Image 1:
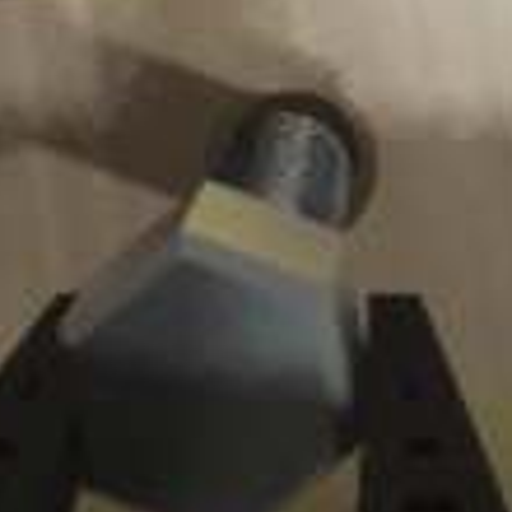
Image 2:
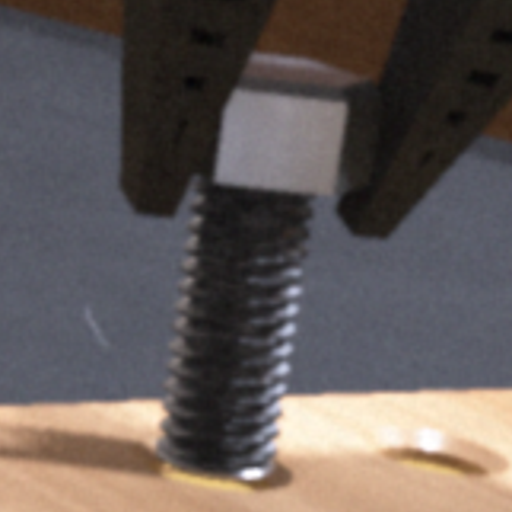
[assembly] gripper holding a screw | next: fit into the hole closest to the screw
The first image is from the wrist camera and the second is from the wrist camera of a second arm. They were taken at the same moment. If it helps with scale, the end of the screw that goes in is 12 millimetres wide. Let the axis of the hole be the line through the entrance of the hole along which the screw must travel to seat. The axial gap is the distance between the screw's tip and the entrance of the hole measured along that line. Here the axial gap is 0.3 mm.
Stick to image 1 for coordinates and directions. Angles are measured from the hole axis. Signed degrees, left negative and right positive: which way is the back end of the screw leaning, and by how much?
-2°
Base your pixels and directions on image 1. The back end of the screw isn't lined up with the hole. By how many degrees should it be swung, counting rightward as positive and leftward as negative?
+2°
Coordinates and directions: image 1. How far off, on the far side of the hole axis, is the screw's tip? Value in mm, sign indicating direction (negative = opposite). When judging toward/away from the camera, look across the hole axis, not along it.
1.0
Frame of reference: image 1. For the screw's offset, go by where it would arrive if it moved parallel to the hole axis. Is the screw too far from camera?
Yes
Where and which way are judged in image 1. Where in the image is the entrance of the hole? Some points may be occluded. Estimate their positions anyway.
(291, 163)
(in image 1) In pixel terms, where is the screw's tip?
(287, 175)
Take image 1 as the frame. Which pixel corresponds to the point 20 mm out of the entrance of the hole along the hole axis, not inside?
(263, 260)
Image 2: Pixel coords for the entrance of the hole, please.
(212, 463)
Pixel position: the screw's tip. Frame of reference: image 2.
(214, 463)
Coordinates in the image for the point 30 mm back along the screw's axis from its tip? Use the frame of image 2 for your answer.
(259, 153)
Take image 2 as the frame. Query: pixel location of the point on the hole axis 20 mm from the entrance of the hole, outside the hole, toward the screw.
(247, 261)
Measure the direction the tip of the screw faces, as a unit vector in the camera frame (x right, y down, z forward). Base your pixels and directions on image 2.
[-0.14, 0.95, 0.28]
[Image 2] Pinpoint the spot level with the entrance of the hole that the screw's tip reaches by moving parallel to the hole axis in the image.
(213, 466)
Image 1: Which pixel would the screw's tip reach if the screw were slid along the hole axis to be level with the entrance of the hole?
(287, 173)
